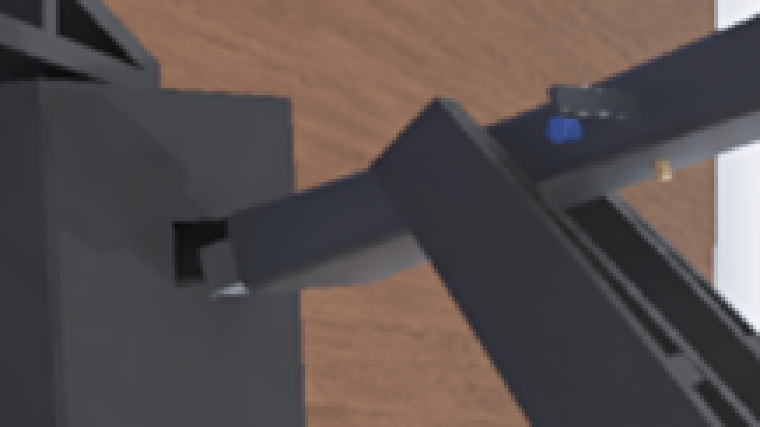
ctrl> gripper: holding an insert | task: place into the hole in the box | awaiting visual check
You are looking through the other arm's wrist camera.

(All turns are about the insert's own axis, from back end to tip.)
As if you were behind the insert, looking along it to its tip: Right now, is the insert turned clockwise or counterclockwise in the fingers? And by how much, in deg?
Clockwise, 2 degrees
